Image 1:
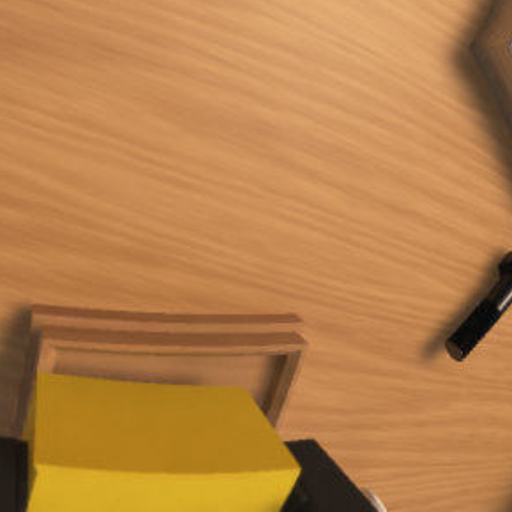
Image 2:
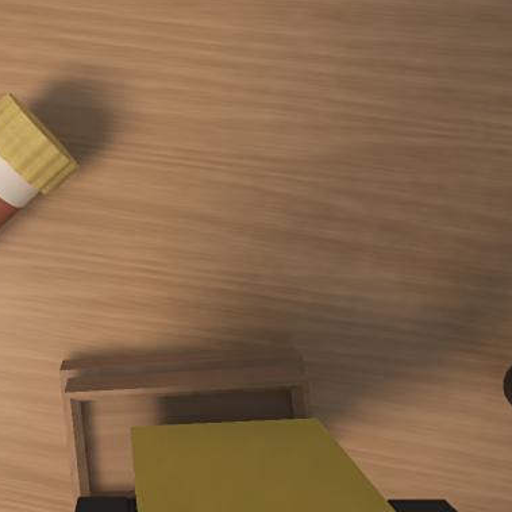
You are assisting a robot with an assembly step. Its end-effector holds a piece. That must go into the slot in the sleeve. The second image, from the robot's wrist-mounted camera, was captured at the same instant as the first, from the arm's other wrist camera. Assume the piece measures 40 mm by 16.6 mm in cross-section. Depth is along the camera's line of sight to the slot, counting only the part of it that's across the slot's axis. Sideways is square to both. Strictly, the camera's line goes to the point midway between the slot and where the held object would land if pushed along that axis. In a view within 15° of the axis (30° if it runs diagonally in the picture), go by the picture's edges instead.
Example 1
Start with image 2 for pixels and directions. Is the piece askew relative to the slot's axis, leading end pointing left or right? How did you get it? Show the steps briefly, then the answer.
Leading end at (224, 456)
10 mm back along its center line: (240, 498)
If it were straight, that would be at (238, 496)
The difference has a component of 1.8 px right
At about 5.26 px/mm, that's 1.8 / 5.26 = 0.3 mm
Its back end leans asin(0.3 / 10) = 2° that way, so its leading end points left
Final answer: Left

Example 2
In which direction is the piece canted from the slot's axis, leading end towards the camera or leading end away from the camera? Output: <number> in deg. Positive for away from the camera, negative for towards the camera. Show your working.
If it were straight, the piece would be seen about 38° from end-on
It's seen about 41° from end-on
Its back end leans 41 - 38 = 3° away from the camera, so its leading end points towards the camera
Final answer: -3

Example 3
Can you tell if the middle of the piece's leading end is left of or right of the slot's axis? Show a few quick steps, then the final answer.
Leading end at (224, 456), slot at (189, 454)
Gap along the axis ≈ 1.2 mm
Pushed straight in, it lands at (222, 452)
Its miss has a component of 31.9 px right
Scale that way ≈ 4.5 px/mm
Offset = 31.9 / 4.5 = 7.1 mm
Final answer: Right

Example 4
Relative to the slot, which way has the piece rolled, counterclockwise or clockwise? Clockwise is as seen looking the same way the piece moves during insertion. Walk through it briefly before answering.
Across its leading end, its midline runs from (136, 460) to (314, 453)
Matched to the slot, that would run from (136, 463) to (313, 450)
So it's rolled about 2° clockwise
Final answer: Clockwise
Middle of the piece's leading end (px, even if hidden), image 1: (133, 417)
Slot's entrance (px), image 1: (168, 414)
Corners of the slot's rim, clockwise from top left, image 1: (57, 355), (292, 358), (256, 455), (35, 456)
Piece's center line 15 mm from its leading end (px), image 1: (146, 463)
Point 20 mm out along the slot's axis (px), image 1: (195, 478)
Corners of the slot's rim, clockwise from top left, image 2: (78, 405), (294, 394), (306, 505), (90, 511)
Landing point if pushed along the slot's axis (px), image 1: (132, 413)

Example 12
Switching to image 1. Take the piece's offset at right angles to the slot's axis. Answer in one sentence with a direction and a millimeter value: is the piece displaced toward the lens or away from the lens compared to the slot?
It is displaced 3.5 mm toward the lens.
